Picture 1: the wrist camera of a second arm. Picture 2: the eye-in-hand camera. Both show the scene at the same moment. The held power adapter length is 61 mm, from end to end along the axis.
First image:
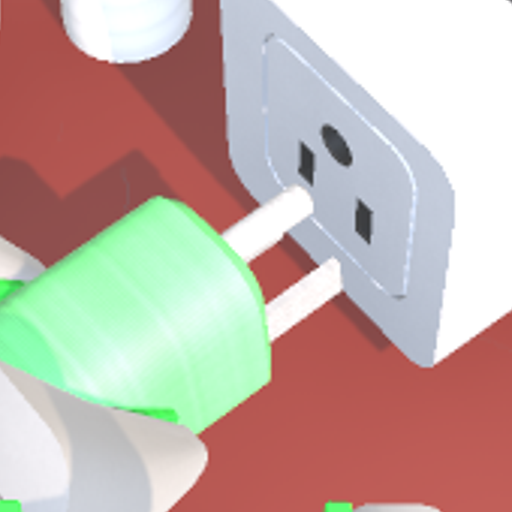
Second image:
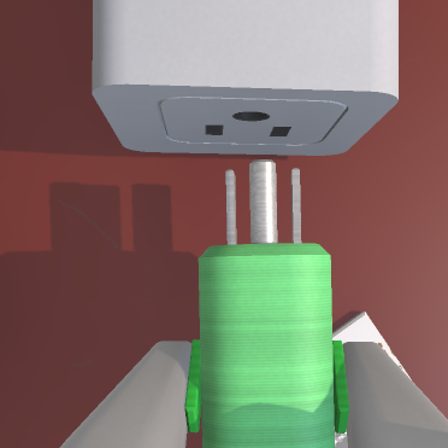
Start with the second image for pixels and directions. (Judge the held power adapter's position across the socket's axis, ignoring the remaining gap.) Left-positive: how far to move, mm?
2.6 mm
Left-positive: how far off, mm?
-2.6 mm
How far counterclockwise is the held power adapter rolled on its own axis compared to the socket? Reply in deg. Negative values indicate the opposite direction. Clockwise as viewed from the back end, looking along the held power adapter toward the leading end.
+5
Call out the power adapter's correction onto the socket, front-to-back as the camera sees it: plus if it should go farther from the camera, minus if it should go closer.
-3.1 mm
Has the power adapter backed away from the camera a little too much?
Yes
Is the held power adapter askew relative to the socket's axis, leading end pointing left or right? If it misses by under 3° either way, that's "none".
none
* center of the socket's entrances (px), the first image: (335, 171)
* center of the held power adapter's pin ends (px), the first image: (307, 223)
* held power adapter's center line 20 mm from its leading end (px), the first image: (193, 303)
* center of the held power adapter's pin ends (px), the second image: (262, 166)
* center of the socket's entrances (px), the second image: (248, 124)
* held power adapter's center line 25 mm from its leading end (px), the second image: (265, 299)
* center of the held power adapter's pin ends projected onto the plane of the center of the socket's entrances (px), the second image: (262, 128)
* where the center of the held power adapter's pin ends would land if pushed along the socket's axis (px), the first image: (347, 196)
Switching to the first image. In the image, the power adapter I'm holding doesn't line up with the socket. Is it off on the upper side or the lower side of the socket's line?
lower
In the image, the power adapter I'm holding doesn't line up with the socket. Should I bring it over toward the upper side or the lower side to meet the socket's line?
upper
